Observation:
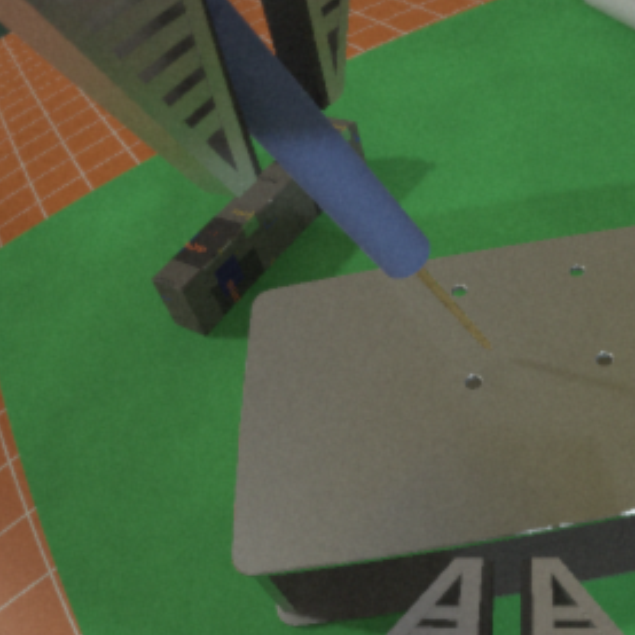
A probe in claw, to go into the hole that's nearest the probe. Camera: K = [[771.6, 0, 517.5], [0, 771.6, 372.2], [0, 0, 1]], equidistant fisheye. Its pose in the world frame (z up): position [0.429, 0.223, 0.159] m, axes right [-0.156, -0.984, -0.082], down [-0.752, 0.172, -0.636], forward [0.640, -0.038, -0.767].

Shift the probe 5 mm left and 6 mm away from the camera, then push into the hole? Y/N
No. That move goes the wrong way. Tilt the probe's tail end 18° right and 12° away from the camera, pivoting on its leading end. Shift the probe 5 mm left and 6 mm toward the camera. Then guide it straight in.

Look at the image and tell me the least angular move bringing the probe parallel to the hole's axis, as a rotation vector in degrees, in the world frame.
[18, 12, 0]

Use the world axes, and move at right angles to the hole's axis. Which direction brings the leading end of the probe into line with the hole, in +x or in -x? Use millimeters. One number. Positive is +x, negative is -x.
-6

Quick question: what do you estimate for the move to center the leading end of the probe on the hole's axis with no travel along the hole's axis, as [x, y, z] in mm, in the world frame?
[-5.9, 5.1, 0.0]

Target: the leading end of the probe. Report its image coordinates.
(490, 349)

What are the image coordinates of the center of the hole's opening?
(473, 381)

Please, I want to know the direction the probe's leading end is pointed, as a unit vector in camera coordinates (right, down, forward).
[0.34, 0.39, 0.86]

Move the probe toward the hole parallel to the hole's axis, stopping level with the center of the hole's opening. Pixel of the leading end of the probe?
(492, 358)

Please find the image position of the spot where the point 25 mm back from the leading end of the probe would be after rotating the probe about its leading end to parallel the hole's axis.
(477, 266)
